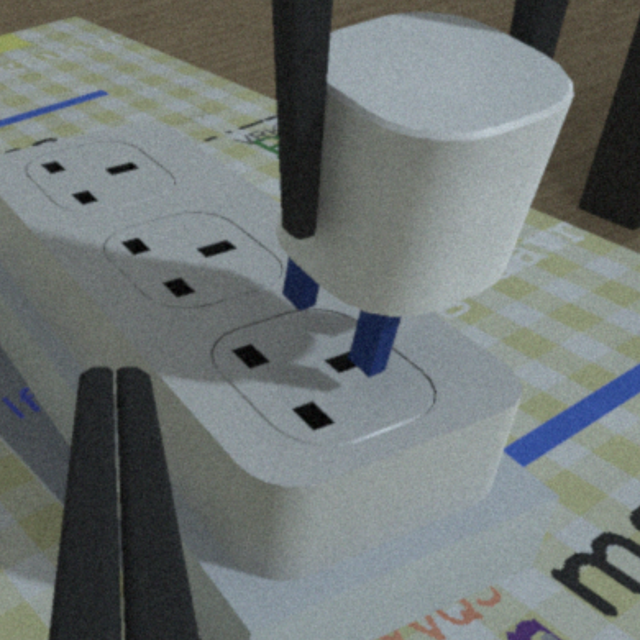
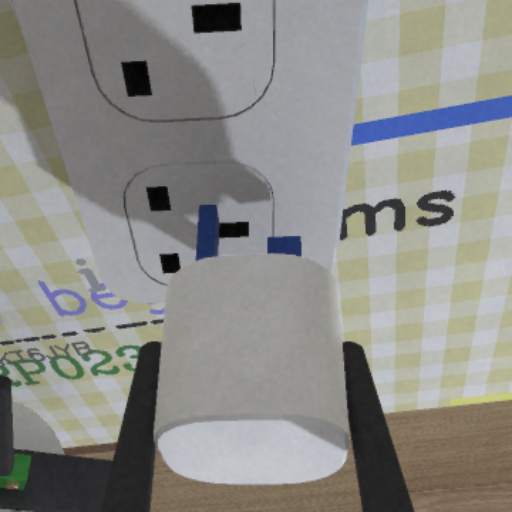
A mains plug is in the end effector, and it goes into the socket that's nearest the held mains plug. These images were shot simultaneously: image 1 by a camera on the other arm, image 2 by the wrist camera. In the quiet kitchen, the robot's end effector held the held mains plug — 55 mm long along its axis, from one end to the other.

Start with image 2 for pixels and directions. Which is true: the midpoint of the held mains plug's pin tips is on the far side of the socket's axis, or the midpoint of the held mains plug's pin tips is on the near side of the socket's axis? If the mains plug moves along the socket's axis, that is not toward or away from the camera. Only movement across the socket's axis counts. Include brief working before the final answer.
Image 2: tip at (253, 241), socket at (201, 231)
Image 1: tip at (367, 317), socket at (319, 371)
Let g be the gap along the axis, d the offset away from image 2's camera, and s the offset to the right in image 2
s ≈ 12.9 mm
In image 2 it looks 2.0 mm out along the axis: 0.67 g + 0.74 d - 0.04 s = 2.0
In image 1 it looks 12.3 mm out along the axis: 0.8 g - 0.48 d + 0.37 s = 12.3
Solving: g = 7.4 mm, d = -3.3 mm
So: near side
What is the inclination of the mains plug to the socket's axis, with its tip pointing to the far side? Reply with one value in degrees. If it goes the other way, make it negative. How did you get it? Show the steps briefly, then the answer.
Tip at (253, 241)
50 mm back along its center line: (252, 432)
If it were straight, that would be at (260, 418)
The difference has a component of 16.2 px to the far side
At about 2.49 px/mm, that's 16.2 / 2.49 = 6.5 mm
Its tail end leans asin(6.5 / 50) = 7° that way, so its tip points to the near side
So: -7
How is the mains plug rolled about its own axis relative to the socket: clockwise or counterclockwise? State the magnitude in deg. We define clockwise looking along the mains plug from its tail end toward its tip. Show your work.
Across its tip, its midline runs from (206, 243) to (300, 239)
Matched to the socket, that would run from (206, 242) to (300, 240)
So it's rolled about 2° counterclockwise
So: counterclockwise, 2°
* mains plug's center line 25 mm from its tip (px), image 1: (394, 218)
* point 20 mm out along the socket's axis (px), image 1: (331, 288)
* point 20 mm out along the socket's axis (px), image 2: (200, 289)
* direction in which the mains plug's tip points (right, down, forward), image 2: [0.02, -0.88, 0.48]
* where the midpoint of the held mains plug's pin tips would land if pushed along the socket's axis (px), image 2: (252, 221)
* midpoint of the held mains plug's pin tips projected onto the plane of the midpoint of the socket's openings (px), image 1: (362, 346)
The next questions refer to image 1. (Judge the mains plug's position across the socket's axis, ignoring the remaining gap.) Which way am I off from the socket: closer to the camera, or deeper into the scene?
Deeper into the scene.
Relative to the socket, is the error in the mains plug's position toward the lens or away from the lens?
Away from the lens
